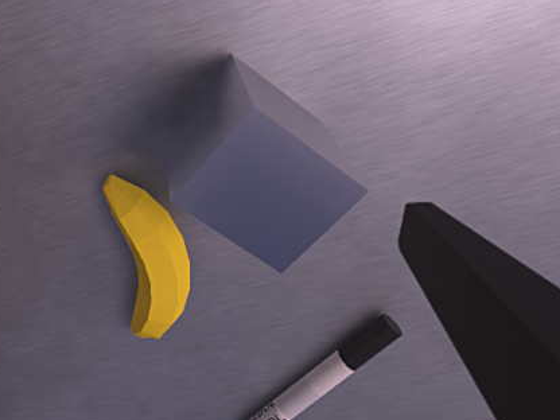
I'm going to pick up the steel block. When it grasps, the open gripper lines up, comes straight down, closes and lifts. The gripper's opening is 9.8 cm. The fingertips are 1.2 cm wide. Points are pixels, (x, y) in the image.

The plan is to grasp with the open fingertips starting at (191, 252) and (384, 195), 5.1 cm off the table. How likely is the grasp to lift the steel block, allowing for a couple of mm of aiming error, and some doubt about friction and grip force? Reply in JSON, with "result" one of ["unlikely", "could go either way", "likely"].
{"result": "unlikely"}
